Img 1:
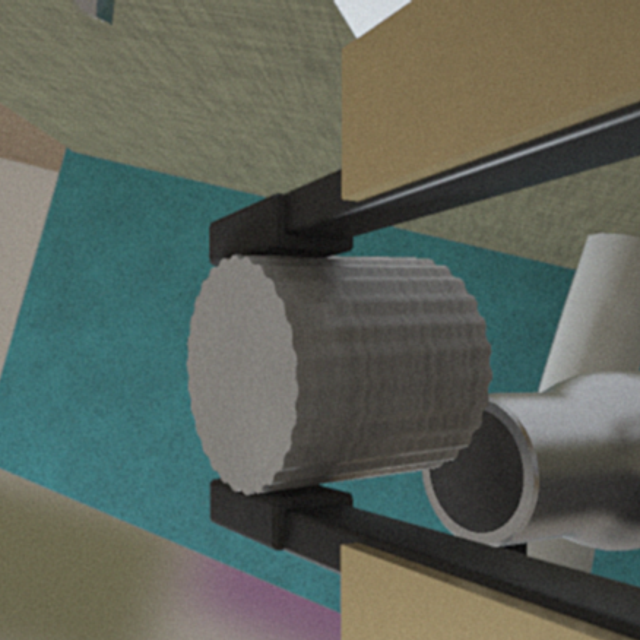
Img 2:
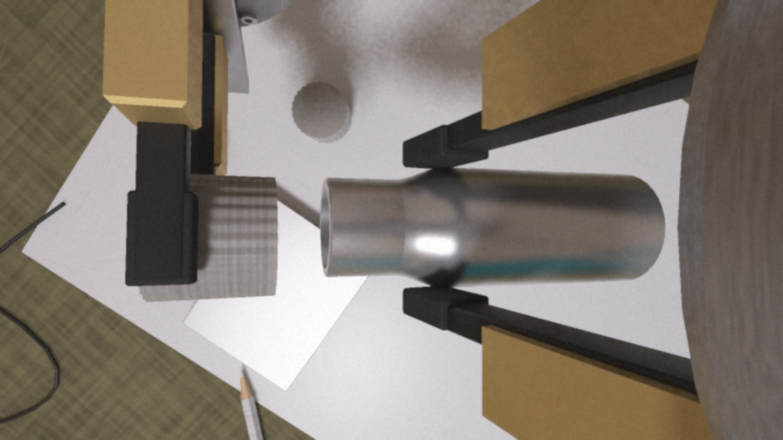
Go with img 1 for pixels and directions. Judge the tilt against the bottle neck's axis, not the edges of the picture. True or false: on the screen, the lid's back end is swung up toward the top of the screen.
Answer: False
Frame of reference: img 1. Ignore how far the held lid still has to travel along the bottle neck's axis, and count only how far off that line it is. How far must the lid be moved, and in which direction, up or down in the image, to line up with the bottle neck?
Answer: 16.4 mm down
